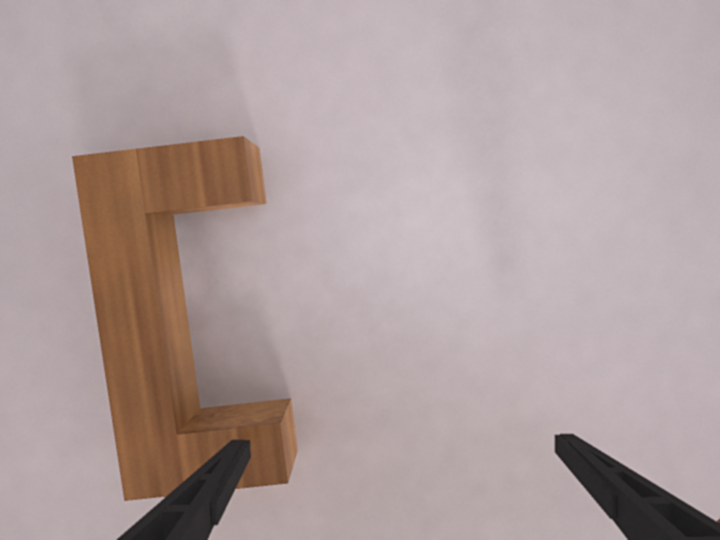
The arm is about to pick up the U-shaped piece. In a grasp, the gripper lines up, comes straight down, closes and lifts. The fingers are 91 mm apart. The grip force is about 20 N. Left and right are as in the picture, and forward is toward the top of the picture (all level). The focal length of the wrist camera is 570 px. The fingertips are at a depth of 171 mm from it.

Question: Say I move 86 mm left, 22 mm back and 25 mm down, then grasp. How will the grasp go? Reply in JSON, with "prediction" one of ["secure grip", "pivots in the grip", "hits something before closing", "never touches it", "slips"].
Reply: {"prediction": "slips"}

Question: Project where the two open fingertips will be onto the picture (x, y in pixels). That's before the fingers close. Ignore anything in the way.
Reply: (18, 481) and (279, 476)

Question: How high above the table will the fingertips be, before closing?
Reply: 8 mm

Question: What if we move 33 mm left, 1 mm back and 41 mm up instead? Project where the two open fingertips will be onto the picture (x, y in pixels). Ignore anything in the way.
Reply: (73, 521) and (469, 514)

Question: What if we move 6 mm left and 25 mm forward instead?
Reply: (229, 366) and (536, 360)

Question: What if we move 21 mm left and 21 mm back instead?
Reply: (182, 515) and (482, 510)

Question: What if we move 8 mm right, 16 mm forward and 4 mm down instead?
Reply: (279, 394) and (577, 388)
